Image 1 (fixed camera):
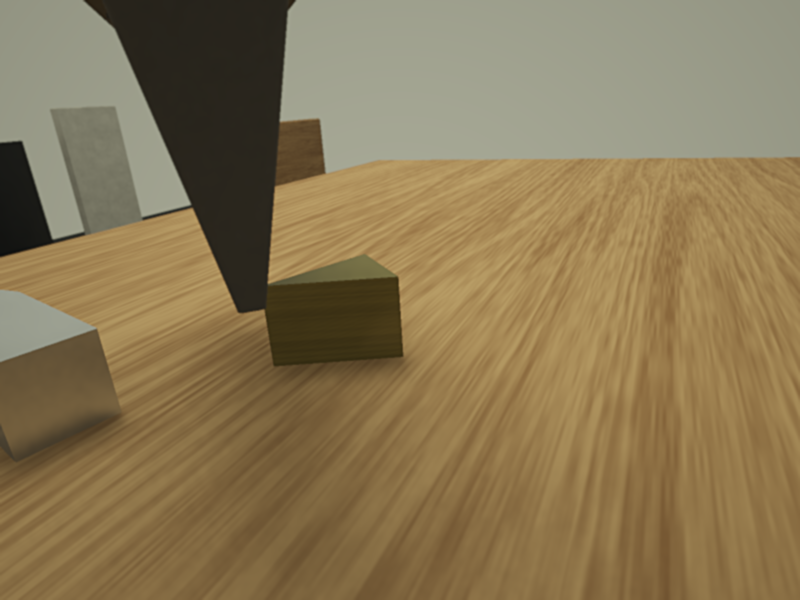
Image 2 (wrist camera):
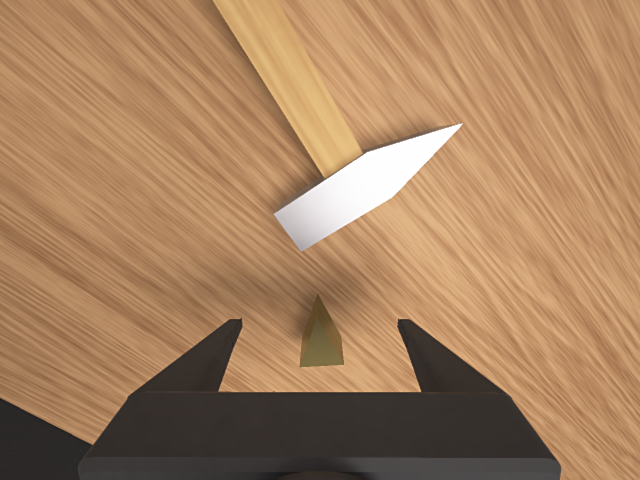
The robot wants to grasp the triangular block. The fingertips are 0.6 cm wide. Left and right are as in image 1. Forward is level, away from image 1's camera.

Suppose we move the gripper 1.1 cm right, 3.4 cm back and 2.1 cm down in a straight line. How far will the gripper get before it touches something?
All the way
